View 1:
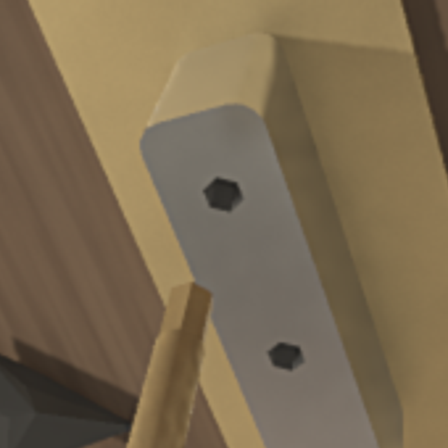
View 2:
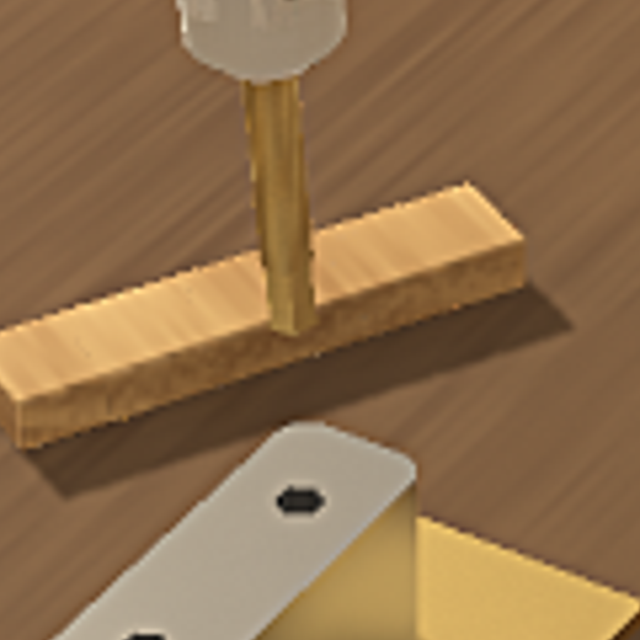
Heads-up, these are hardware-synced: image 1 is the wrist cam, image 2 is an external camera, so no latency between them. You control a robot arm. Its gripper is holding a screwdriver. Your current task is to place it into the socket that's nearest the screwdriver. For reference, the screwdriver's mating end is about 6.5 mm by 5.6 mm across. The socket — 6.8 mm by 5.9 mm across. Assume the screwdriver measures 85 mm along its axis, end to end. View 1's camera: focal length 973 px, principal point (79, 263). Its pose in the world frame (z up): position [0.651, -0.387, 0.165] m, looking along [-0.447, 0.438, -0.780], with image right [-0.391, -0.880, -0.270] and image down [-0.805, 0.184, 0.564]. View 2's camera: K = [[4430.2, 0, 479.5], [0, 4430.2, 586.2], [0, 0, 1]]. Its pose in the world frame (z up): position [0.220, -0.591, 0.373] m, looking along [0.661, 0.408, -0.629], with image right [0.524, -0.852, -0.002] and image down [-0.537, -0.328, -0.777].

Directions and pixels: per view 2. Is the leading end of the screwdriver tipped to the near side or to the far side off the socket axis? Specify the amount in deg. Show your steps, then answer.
If it were straight, the screwdriver would be seen about 54° from end-on
It's seen about 51° from end-on
Its rear end leans 54 - 51 = 3° to the near side, so its leading end points to the far side
Answer: far side, 3°

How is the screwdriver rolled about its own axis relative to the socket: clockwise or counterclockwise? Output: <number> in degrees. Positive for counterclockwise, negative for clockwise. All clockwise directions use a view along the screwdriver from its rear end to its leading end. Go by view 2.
-22
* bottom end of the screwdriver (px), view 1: (192, 297)
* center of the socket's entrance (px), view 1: (223, 194)
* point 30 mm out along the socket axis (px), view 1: (189, 307)
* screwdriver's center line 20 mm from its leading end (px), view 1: (166, 403)
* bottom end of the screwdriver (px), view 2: (293, 321)
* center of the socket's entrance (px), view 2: (299, 501)
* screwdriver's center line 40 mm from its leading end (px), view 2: (266, 52)
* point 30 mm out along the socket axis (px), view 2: (292, 305)
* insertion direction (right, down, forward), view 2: [0.00, 0.78, 0.63]
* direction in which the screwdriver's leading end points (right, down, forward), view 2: [0.05, 0.74, 0.68]
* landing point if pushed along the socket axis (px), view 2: (299, 501)
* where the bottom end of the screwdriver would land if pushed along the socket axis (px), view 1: (223, 195)
